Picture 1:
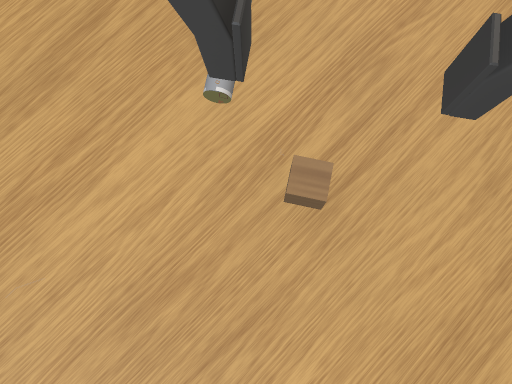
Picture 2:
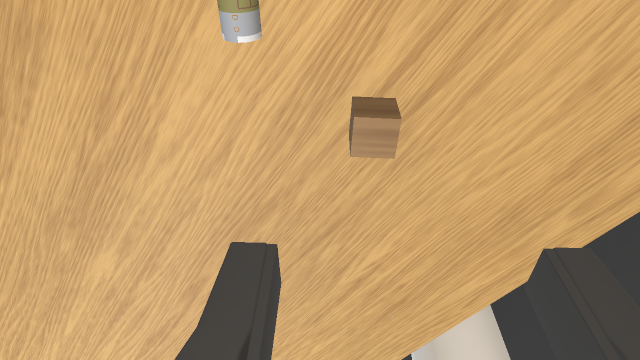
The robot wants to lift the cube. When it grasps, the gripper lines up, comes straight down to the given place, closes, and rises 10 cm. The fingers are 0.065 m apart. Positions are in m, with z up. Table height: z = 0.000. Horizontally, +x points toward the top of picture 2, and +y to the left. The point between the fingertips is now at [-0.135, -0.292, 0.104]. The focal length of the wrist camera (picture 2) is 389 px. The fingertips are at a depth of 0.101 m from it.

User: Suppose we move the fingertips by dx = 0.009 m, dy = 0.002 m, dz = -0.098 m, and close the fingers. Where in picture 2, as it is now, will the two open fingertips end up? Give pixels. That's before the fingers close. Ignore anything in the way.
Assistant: [298, 81] and [444, 82]

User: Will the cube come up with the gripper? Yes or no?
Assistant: No
